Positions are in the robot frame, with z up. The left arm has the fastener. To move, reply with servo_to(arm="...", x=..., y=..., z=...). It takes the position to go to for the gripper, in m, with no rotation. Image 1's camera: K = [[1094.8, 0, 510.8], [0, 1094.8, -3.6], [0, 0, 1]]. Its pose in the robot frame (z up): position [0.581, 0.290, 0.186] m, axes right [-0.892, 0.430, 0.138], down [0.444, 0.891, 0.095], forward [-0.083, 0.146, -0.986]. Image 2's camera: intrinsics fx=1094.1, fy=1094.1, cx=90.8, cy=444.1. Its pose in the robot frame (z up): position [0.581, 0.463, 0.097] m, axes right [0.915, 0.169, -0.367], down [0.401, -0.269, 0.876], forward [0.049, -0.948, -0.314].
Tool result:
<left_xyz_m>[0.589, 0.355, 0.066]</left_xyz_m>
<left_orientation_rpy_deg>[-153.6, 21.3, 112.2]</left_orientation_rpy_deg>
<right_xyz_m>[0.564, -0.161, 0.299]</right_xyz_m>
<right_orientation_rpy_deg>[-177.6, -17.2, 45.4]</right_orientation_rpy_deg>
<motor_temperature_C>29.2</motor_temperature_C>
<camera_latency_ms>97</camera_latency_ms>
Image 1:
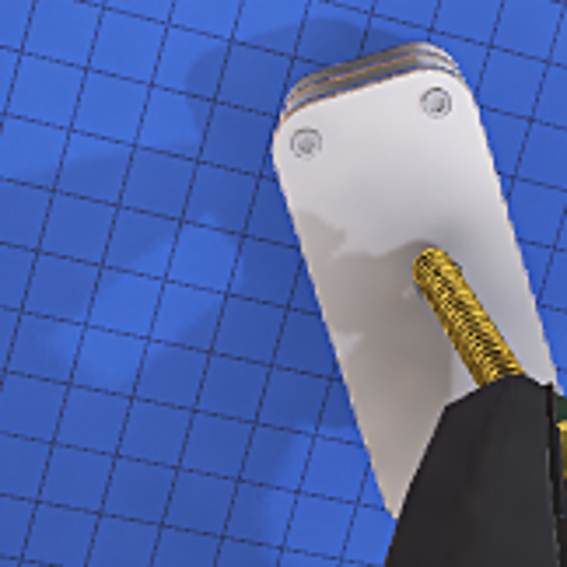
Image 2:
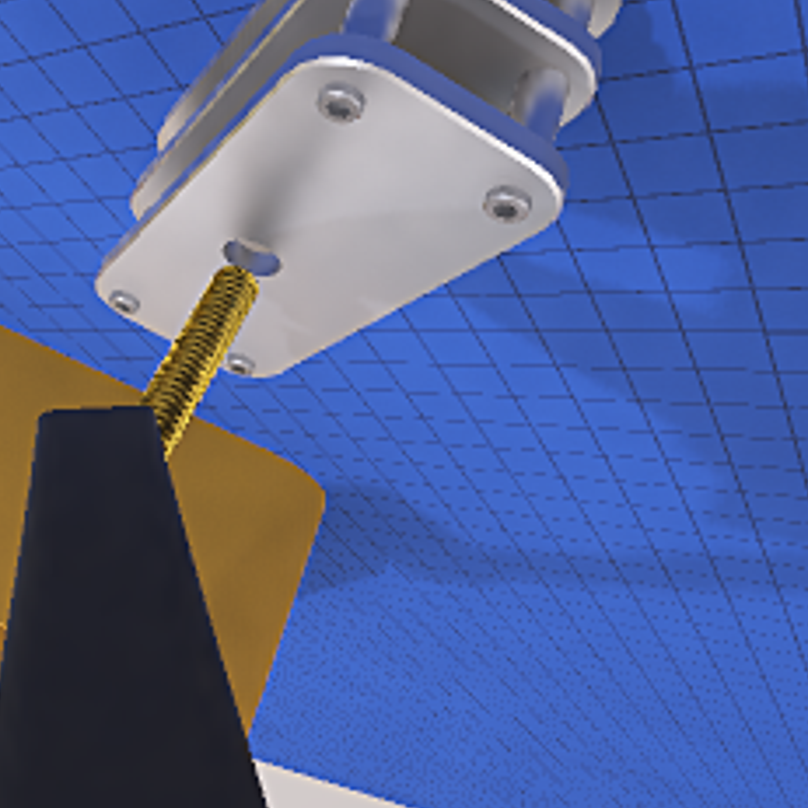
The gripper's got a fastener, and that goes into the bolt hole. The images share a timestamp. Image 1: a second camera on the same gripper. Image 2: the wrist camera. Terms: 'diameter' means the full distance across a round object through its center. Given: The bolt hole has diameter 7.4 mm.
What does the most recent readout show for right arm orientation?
[-177.6, -17.2, 45.4]
